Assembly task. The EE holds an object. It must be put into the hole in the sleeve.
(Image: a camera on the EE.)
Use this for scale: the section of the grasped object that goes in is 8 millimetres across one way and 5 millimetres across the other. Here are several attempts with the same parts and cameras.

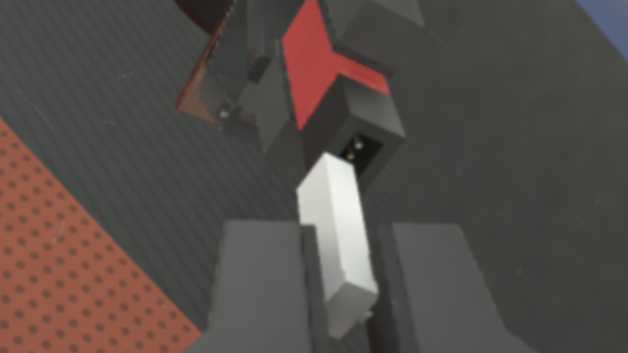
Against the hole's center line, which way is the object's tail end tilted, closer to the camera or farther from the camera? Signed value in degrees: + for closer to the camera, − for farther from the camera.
2
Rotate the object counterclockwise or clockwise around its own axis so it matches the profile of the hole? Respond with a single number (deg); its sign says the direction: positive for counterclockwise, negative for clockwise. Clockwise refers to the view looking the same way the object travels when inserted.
2
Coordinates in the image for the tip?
(324, 176)
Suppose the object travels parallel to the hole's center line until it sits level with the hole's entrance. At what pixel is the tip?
(321, 162)
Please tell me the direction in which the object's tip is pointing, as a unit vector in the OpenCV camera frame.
[0.03, -0.66, 0.75]
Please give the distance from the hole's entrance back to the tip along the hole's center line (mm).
3.5 mm

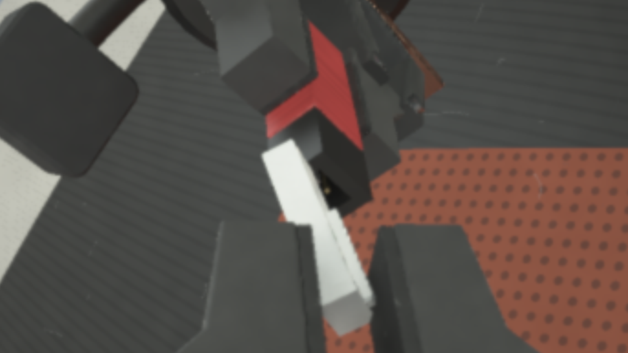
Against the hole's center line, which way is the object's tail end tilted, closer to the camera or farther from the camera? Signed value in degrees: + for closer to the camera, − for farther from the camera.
-9
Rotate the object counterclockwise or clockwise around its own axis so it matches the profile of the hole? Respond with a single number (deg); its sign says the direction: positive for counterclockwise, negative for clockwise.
17
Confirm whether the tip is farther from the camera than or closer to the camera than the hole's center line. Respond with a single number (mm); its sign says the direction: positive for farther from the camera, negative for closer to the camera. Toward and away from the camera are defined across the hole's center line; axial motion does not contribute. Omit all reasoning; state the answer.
-8.4
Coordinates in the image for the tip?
(286, 160)
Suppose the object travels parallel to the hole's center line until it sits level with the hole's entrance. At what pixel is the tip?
(285, 155)
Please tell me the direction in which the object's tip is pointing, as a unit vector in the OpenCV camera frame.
[-0.22, -0.76, 0.61]
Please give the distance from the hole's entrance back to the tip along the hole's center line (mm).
1.3 mm

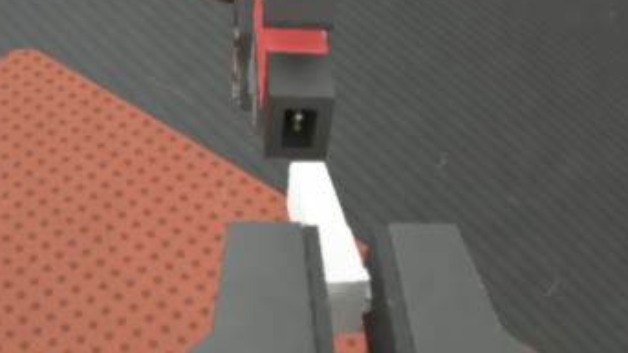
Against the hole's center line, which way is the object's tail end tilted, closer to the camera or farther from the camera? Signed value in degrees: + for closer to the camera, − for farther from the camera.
10
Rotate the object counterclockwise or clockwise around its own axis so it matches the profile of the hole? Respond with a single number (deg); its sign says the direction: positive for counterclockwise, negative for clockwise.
0
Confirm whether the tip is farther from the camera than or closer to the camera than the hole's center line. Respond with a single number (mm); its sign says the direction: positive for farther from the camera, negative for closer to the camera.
2.4
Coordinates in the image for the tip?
(304, 183)
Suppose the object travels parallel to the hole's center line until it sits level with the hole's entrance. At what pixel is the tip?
(299, 139)
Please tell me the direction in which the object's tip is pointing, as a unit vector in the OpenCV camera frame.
[-0.08, -0.62, 0.78]
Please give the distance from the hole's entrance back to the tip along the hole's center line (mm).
10.2 mm

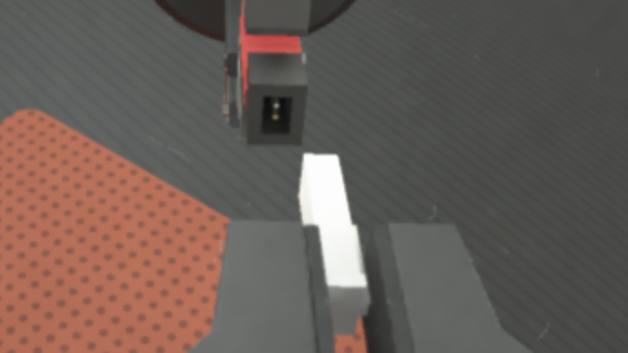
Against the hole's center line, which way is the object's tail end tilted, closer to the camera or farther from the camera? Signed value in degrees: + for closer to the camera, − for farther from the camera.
0
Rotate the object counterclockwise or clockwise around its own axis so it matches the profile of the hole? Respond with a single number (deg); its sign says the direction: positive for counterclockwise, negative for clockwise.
0
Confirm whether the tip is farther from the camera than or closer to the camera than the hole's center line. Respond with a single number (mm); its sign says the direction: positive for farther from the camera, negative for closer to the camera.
-4.3
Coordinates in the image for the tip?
(317, 174)
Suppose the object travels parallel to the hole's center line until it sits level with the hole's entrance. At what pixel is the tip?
(303, 92)
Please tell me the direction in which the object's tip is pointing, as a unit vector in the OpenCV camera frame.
[0.00, -0.68, 0.74]
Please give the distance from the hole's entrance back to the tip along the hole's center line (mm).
24.3 mm

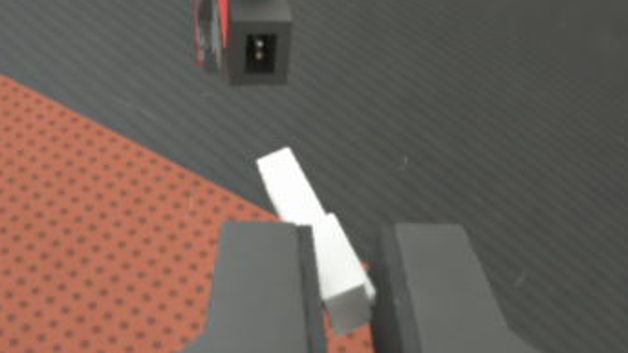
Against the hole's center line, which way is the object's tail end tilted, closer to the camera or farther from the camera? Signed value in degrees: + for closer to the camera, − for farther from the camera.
-3
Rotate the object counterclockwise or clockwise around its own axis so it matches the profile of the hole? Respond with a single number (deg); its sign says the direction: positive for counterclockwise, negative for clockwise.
-18
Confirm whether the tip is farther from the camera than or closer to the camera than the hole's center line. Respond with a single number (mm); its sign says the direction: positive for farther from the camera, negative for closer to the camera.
3.9
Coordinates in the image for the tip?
(277, 171)
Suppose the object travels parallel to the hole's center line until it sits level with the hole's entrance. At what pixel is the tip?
(259, 72)
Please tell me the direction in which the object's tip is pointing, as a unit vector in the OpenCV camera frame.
[-0.27, -0.69, 0.67]
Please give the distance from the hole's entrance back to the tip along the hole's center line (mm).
27.4 mm

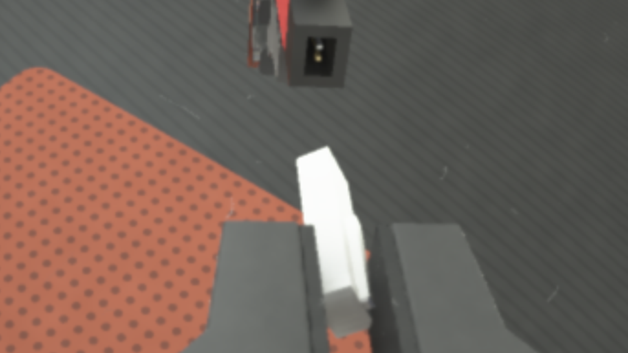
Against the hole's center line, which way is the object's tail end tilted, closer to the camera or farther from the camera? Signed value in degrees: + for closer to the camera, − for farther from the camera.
0
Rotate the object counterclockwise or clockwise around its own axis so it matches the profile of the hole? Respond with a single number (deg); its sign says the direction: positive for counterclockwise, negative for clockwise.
-29
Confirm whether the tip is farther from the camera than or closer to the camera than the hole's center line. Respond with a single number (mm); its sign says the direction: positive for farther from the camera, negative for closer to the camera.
1.6
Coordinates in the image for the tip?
(322, 169)
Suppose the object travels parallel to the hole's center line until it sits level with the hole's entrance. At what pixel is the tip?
(305, 67)
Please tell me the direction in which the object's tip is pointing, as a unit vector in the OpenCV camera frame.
[0.01, -0.71, 0.71]
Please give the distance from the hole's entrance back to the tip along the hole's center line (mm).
29.4 mm

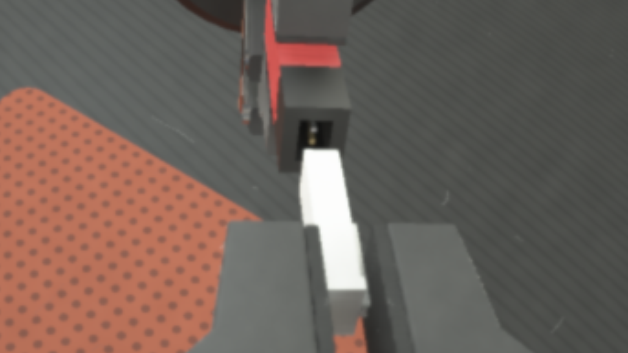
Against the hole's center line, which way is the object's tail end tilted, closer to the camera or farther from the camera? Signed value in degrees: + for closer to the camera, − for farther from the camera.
0
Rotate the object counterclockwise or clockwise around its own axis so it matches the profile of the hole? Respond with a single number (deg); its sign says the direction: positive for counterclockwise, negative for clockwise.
0
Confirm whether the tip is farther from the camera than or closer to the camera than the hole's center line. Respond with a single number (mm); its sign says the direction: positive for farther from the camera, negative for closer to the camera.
0.0
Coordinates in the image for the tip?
(318, 169)
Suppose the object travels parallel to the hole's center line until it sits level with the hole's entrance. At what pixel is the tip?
(313, 141)
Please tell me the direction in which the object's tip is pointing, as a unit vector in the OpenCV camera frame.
[0.00, -0.71, 0.70]
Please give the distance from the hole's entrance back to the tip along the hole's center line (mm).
7.1 mm

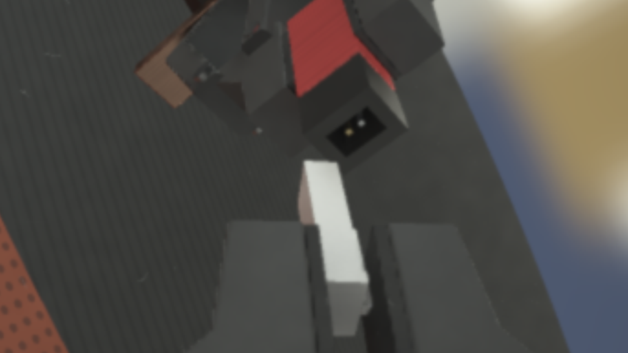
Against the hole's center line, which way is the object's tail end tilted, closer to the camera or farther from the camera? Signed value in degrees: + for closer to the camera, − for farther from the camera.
0
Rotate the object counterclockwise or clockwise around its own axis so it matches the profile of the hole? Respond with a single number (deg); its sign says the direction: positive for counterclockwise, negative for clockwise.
-43
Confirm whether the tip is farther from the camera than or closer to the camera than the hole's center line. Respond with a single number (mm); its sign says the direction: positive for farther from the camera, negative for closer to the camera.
4.1
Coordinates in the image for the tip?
(316, 182)
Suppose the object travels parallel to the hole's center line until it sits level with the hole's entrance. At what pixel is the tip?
(314, 162)
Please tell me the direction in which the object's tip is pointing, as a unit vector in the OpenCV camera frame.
[0.00, -0.62, 0.78]
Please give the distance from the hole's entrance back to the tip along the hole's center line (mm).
5.6 mm
